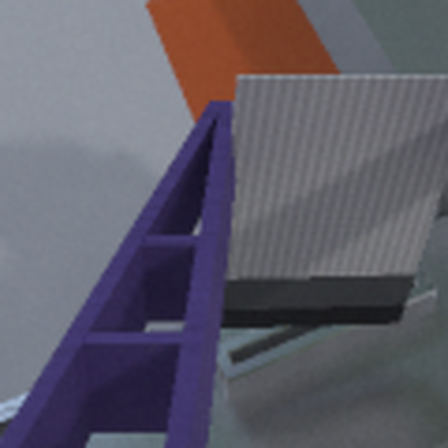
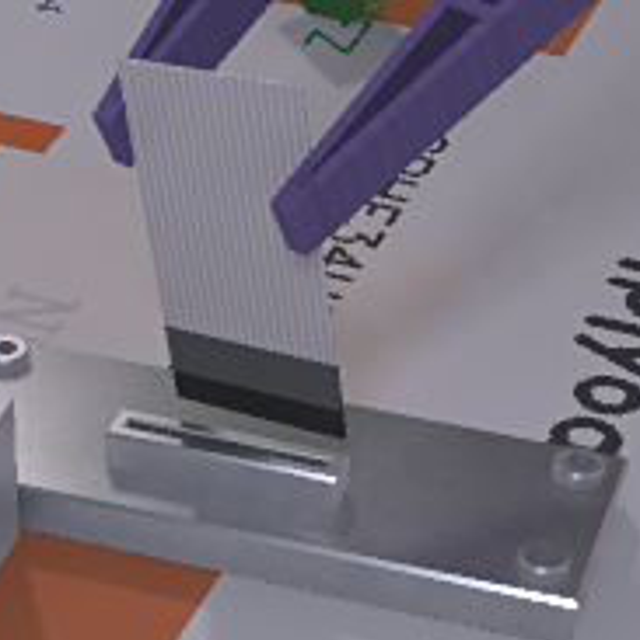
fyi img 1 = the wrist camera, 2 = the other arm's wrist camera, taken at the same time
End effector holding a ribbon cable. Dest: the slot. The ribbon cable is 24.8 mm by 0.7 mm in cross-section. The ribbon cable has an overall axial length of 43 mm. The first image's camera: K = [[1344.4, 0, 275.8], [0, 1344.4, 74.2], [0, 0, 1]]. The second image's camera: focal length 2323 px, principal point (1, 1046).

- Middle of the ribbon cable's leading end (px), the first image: (301, 324)
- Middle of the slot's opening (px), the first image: (323, 318)
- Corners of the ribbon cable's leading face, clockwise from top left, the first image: (204, 324), (396, 318), (397, 323), (205, 329)
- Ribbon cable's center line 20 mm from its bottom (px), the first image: (325, 222)
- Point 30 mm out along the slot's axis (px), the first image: (319, 180)
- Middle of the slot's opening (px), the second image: (226, 442)
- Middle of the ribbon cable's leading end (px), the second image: (260, 416)
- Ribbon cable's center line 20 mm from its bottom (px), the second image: (237, 268)
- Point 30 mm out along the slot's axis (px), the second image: (236, 220)
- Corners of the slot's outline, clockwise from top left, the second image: (129, 418), (329, 459), (325, 467), (125, 426)
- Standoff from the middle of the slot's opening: 3.7 mm
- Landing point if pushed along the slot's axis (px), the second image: (258, 441)
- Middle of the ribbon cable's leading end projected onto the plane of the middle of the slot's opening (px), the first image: (302, 338)
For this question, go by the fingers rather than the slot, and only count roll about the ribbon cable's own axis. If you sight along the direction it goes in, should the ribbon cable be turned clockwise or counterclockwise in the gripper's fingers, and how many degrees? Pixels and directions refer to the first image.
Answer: Clockwise, 8 degrees
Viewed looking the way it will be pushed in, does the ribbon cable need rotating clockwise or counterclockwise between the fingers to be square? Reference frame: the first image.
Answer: clockwise
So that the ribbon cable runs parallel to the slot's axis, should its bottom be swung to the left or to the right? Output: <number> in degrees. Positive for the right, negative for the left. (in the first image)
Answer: +9
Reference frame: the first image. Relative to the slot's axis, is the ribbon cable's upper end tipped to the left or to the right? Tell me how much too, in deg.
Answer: 9 degrees right
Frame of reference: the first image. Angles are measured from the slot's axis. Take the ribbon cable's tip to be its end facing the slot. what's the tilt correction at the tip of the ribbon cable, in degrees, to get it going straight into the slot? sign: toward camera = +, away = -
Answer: -5°
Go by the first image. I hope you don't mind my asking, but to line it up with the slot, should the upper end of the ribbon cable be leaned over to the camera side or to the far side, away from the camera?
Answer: Camera side
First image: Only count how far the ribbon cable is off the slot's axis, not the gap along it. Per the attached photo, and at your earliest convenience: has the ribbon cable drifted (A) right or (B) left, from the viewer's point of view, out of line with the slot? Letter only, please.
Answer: B
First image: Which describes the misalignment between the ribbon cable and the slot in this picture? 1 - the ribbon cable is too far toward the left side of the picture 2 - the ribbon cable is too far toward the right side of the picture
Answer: 1
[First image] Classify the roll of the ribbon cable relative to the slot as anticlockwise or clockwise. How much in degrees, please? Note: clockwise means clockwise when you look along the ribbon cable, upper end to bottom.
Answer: 18 degrees clockwise
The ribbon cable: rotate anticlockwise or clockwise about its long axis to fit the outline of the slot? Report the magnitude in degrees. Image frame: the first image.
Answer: 18 degrees anticlockwise
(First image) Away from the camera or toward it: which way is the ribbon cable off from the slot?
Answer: toward
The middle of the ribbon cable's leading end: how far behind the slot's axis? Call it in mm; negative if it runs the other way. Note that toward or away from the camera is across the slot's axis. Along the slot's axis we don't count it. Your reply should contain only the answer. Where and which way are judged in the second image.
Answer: +0.4
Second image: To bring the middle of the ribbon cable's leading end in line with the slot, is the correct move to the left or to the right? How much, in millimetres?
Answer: 3.9 mm left
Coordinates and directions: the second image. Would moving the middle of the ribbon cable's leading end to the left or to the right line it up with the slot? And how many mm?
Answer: 3.9 mm left
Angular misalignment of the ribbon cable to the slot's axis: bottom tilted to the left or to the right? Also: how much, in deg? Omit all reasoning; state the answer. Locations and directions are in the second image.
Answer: 10 degrees right
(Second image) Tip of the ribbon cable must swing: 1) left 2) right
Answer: 1
